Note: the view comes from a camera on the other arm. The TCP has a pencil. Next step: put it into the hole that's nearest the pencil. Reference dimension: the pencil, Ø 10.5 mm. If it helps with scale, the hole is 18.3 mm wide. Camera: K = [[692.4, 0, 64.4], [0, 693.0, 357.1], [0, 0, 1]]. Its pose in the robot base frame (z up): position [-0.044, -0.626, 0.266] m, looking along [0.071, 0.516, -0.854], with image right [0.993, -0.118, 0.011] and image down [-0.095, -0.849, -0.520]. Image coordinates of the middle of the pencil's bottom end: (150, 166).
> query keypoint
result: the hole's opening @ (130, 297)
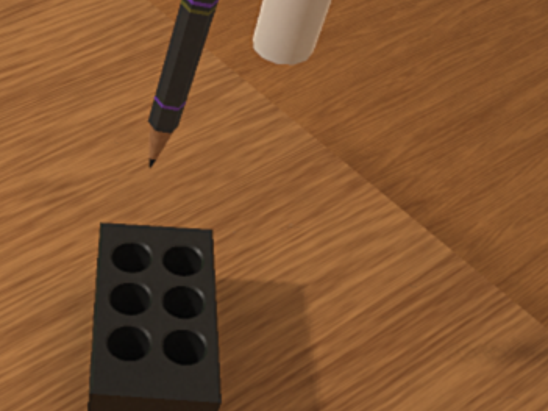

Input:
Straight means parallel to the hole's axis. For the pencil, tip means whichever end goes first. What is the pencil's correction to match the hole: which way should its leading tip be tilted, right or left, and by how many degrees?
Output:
Right, 6 degrees
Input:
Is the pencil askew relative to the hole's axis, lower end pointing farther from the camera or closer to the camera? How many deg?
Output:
Closer, 5°
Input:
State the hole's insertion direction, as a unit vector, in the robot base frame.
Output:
[0.00, 0.00, -1.00]
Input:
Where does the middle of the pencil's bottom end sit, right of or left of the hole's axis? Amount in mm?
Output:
0 mm
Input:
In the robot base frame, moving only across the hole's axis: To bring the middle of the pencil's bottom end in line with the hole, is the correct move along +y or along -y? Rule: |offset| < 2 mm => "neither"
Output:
neither
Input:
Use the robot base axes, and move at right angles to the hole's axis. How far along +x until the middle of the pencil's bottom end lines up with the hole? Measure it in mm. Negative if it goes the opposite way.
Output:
0
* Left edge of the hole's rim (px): (110, 294)
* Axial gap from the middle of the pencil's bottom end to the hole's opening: 78 mm
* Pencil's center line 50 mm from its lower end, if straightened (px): (170, 38)
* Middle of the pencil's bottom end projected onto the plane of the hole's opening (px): (130, 297)
